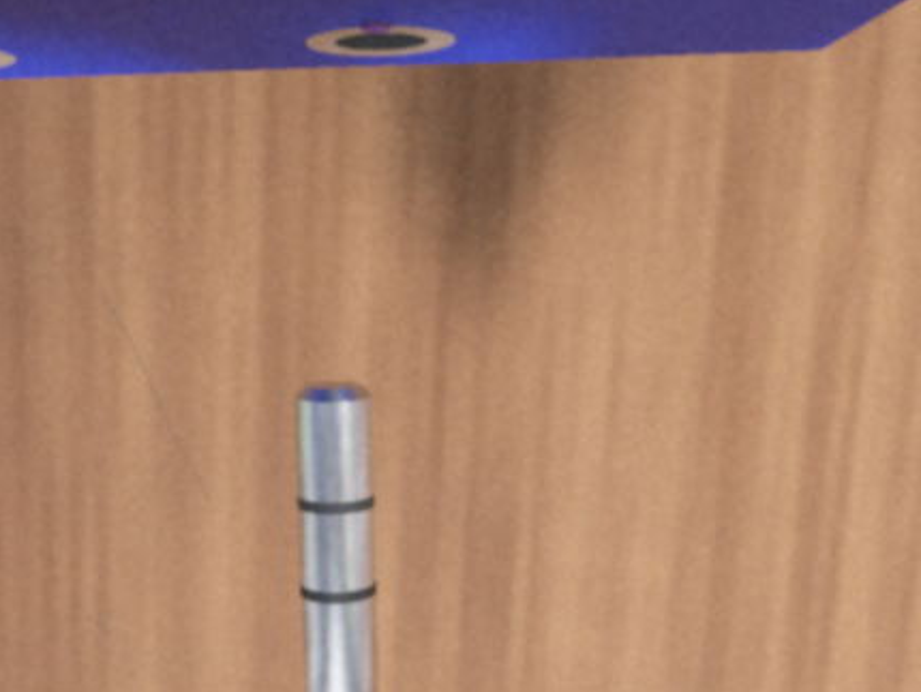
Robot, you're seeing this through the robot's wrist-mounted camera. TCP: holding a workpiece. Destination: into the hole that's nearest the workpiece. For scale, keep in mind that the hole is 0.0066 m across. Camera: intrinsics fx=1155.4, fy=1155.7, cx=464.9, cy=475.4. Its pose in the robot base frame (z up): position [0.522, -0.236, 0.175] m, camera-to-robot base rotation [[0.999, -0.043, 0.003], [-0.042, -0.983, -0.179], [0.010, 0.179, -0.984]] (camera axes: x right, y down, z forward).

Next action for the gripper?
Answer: Tilt the workpiece's rear end 2° nearer to the camera, pivoting on its tip. Shift the workpiece 5 mm to the right and 8 mm nearer to the camera. Then slide it straight in.
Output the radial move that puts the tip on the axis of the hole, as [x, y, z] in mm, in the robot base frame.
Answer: [5.5, 0.0, 7.3]
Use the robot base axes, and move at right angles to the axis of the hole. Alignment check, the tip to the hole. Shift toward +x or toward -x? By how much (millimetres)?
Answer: +x, 6 mm
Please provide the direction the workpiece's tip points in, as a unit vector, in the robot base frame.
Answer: [0.04, 1.00, 0.04]
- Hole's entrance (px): (381, 41)
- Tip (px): (332, 384)
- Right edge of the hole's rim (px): (427, 40)
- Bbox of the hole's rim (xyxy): [334, 32, 427, 50]
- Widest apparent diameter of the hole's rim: 93 px
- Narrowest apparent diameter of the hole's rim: 18 px
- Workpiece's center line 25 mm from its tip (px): (340, 675)
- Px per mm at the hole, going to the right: 14.2
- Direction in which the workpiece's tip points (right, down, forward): [0.00, -0.98, -0.22]
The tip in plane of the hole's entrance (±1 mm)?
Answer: No
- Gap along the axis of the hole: 25 mm
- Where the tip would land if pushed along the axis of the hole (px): (314, 62)
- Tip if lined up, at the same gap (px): (397, 392)
